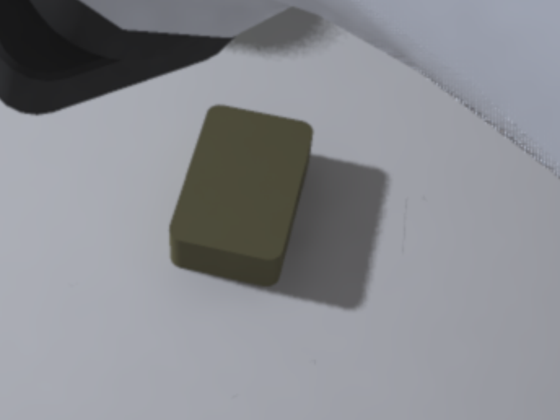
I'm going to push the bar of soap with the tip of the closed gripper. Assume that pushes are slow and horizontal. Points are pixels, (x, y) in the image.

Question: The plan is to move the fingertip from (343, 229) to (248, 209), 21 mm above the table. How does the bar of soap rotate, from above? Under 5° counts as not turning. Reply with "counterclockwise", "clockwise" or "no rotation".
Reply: clockwise
